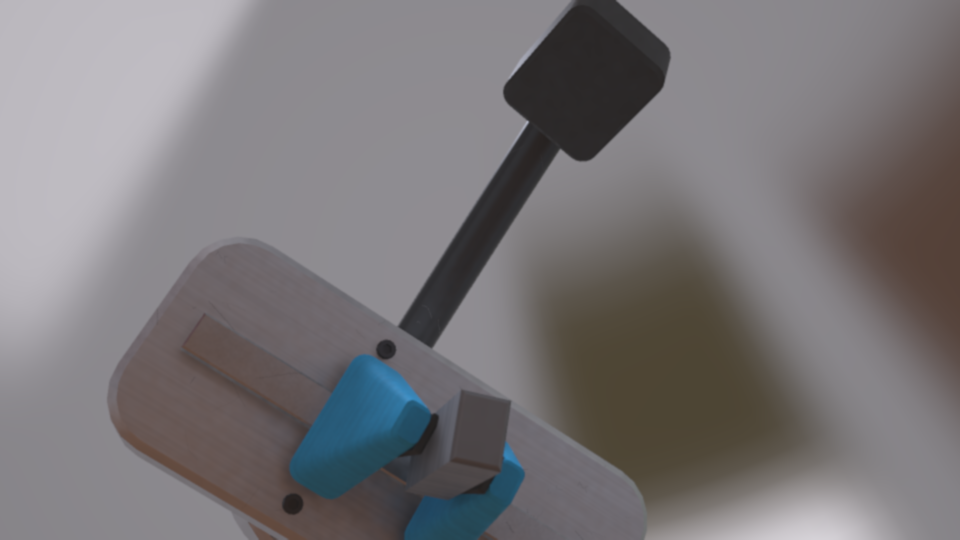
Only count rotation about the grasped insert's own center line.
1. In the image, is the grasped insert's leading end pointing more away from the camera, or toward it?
Toward
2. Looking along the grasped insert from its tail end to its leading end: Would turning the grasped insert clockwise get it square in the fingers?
No
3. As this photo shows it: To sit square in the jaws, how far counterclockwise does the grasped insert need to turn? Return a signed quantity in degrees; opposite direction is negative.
-18
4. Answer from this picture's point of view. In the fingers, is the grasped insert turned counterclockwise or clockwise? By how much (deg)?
18 degrees counterclockwise
